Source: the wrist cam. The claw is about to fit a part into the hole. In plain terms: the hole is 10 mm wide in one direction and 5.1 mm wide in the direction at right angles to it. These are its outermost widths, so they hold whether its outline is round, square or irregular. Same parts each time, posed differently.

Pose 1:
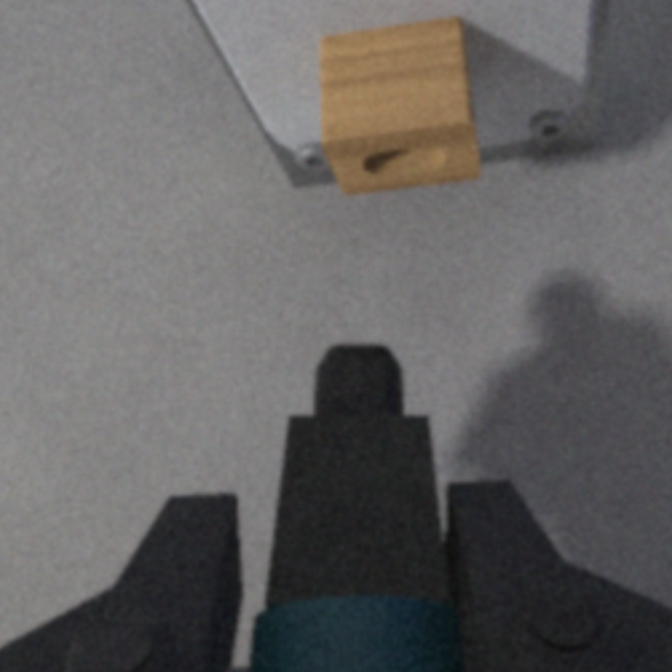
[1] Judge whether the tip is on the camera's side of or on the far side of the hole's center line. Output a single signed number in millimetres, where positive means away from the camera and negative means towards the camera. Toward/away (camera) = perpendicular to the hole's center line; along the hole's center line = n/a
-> 6
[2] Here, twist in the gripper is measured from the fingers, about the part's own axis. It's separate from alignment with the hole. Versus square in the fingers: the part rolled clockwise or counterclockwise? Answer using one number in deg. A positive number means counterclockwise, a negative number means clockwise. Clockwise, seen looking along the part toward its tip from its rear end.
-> 0
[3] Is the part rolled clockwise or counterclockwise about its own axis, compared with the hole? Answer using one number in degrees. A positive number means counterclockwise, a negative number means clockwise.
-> -13
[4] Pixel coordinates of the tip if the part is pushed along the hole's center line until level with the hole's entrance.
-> [354, 190]

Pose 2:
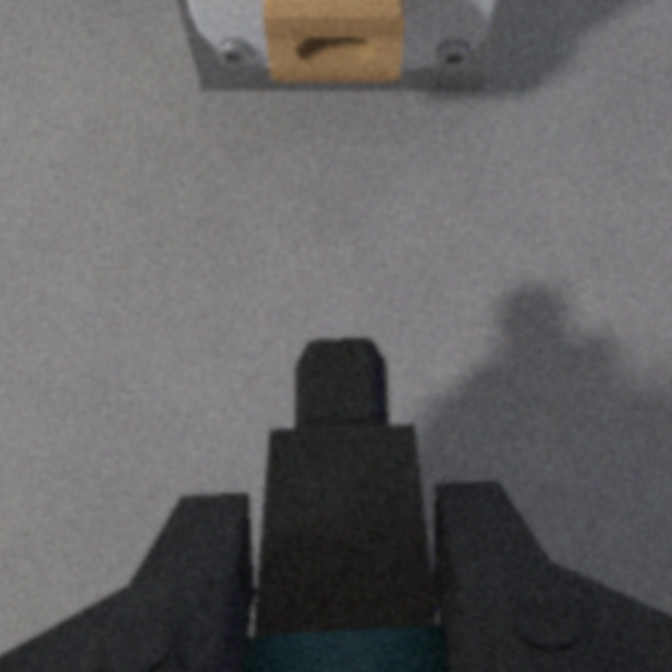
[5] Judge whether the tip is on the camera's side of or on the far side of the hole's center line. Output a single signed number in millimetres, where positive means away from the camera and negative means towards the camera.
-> 0
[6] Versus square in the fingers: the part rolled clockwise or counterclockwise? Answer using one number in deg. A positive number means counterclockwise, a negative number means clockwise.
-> 0
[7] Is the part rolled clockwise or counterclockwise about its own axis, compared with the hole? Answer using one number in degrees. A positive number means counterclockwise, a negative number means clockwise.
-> 0
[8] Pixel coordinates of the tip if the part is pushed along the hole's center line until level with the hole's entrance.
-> [335, 51]

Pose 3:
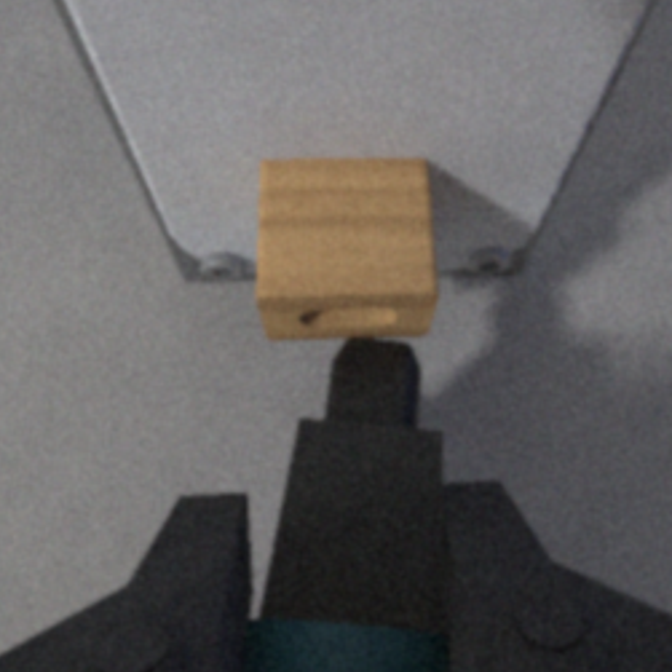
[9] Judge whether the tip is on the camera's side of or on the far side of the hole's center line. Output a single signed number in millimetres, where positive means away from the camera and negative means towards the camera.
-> 7
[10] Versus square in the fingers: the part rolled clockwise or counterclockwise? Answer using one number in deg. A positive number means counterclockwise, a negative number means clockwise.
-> 0
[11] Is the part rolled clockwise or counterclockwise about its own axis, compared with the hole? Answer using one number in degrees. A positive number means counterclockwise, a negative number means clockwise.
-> 0
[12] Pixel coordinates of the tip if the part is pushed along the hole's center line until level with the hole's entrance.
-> [378, 339]

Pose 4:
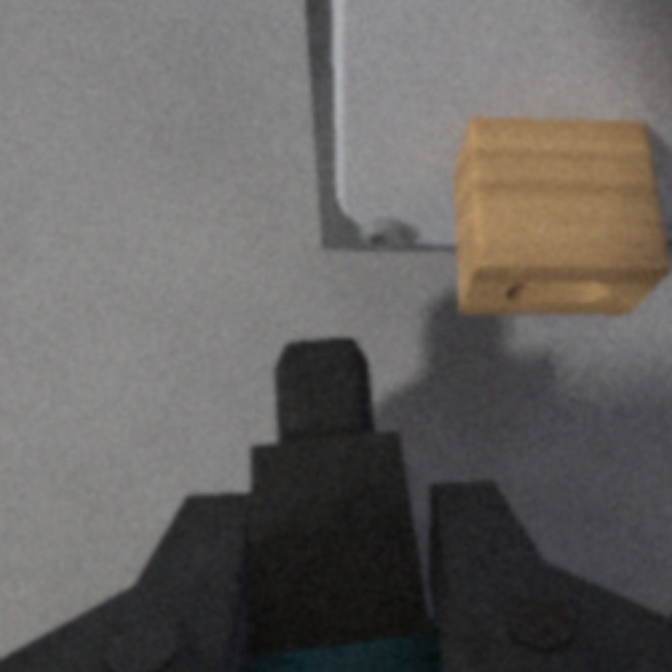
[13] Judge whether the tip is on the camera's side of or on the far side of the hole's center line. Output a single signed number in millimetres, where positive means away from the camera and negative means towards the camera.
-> 9
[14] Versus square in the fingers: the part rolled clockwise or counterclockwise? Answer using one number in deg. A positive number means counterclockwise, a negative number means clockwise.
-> 0
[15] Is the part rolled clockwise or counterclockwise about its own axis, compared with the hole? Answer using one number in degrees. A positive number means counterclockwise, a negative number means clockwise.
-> 0
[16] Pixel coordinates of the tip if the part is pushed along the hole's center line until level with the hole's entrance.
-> [320, 329]

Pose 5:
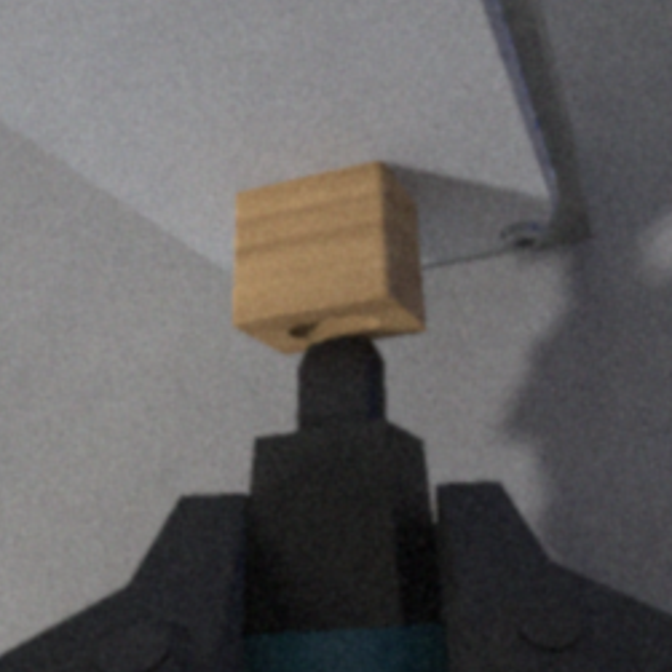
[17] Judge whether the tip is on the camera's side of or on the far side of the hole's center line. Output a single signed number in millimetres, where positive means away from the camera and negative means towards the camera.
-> 3
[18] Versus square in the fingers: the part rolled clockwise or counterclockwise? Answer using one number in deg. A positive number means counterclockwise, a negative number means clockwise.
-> 24
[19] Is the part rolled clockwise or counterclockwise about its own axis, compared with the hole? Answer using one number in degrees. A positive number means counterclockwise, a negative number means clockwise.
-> 2
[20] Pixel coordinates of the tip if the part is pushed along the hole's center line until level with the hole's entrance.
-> [339, 335]

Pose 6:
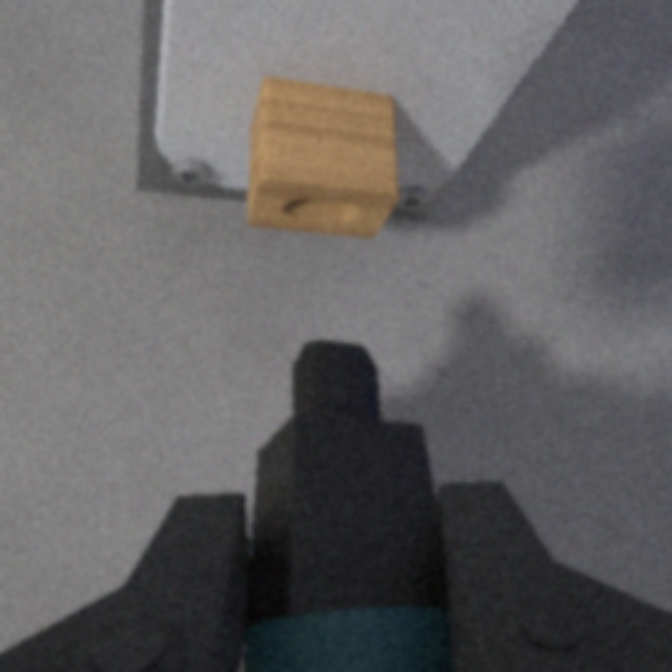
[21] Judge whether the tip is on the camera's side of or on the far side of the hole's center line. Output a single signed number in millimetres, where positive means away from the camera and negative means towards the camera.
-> -5
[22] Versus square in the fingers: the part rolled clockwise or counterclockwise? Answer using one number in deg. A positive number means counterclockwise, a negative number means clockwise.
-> -24
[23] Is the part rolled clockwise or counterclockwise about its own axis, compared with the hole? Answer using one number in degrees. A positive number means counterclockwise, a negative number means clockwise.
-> -10
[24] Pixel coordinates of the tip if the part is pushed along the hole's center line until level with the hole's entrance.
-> [332, 191]

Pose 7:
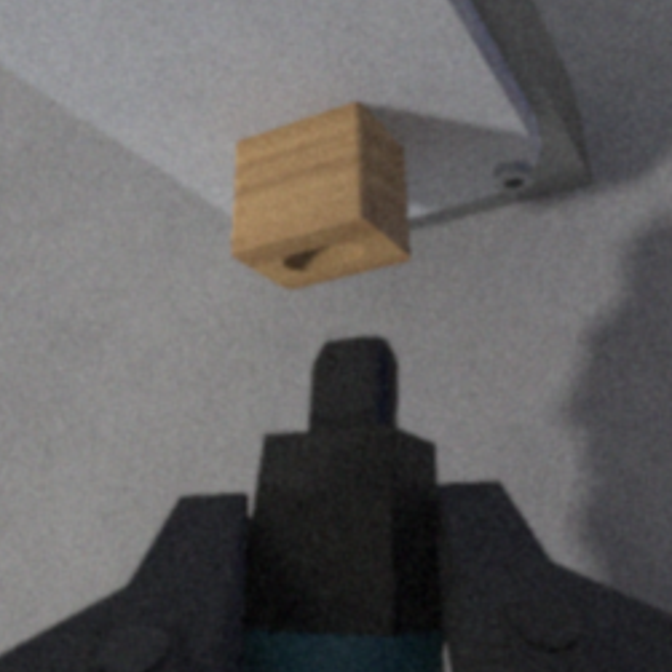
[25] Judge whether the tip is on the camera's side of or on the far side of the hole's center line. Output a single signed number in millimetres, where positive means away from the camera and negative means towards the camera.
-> -2
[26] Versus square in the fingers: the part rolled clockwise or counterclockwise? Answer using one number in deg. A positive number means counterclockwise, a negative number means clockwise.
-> 29
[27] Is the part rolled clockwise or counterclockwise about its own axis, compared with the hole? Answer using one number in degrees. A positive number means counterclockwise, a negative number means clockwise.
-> -1
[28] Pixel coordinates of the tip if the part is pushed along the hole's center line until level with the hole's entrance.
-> [353, 248]
